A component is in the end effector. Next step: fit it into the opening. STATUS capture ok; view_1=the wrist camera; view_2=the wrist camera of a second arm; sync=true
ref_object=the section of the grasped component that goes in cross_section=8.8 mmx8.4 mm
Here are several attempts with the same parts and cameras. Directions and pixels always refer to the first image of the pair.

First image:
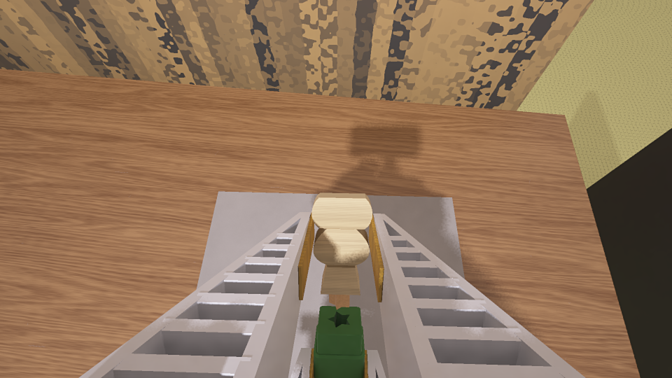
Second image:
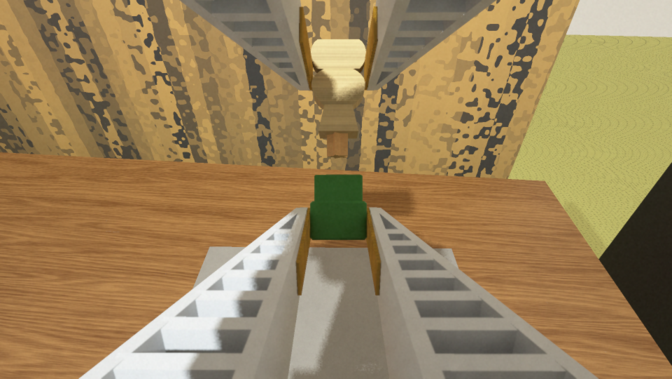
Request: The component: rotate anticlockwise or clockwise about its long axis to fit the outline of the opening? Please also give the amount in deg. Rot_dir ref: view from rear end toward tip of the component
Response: 0°
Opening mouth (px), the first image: (339, 319)

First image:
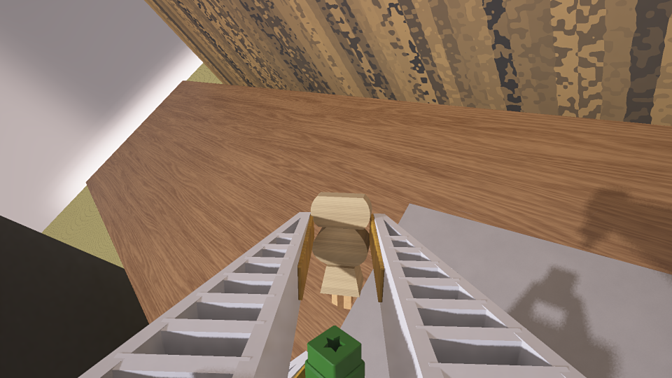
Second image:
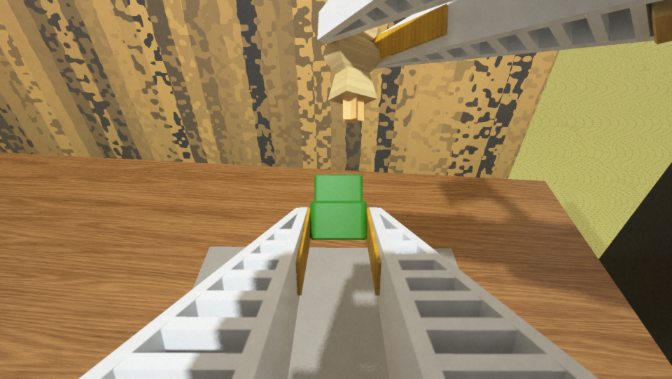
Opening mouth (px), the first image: (334, 343)
